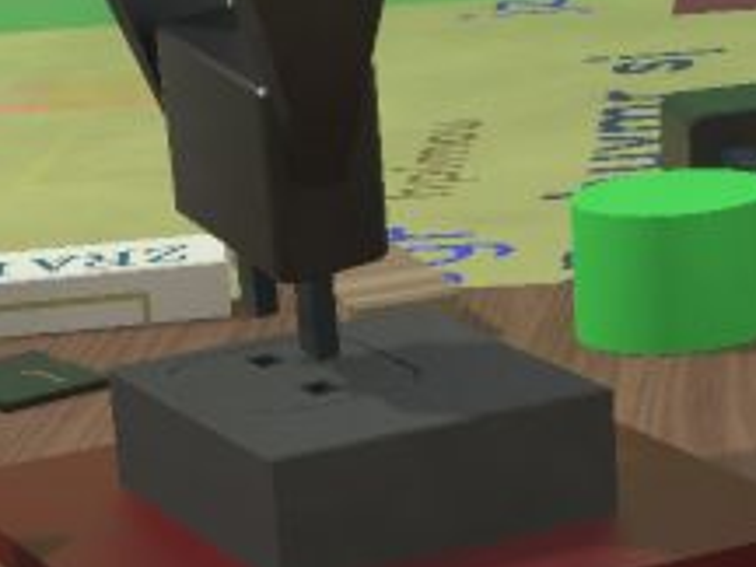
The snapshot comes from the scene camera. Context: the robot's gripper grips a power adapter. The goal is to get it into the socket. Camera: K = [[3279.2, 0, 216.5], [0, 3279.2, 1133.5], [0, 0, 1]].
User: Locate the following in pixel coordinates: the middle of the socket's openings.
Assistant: (293, 373)
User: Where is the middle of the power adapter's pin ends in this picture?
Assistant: (289, 332)
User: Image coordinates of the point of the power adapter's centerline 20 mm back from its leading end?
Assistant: (278, 211)
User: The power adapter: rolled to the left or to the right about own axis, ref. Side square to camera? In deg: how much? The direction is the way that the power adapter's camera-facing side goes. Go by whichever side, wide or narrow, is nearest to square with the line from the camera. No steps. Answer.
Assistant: right, 24°
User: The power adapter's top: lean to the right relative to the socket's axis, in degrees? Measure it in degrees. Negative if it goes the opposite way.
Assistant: -1
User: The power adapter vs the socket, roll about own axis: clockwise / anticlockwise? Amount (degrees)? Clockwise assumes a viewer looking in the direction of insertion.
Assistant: anticlockwise, 2°
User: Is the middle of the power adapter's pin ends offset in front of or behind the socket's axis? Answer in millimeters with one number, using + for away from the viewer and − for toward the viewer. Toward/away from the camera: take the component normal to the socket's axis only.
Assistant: 0.1
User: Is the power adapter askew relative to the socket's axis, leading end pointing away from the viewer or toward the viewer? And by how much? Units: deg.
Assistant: away, 9°
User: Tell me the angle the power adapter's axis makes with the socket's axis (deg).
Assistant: 9°
